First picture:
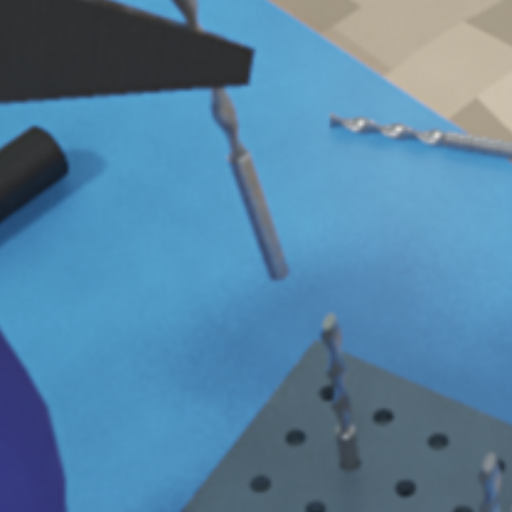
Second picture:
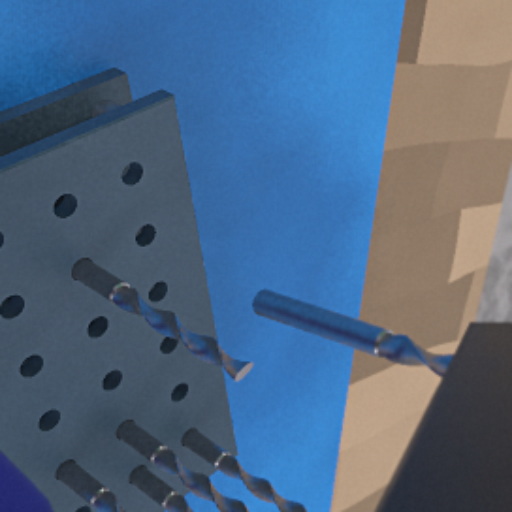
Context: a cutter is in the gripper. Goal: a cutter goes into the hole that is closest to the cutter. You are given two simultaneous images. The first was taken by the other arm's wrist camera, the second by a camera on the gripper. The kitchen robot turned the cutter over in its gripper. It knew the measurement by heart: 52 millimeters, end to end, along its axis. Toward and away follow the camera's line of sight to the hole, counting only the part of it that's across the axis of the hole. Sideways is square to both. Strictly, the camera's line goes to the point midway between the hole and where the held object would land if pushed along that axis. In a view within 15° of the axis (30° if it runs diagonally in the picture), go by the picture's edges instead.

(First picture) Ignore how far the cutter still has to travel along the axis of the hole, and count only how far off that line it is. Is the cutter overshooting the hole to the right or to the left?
right
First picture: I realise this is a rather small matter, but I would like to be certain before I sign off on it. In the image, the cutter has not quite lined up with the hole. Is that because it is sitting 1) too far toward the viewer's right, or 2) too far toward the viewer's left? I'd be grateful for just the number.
1
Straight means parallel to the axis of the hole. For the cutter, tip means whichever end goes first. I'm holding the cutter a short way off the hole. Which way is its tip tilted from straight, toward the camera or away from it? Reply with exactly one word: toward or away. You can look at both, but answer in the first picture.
toward
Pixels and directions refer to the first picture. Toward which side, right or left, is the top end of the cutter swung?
left
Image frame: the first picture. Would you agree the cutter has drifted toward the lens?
No
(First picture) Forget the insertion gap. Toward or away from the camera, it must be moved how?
Toward the camera
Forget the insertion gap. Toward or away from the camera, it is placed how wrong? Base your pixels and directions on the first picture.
Too far away from the camera
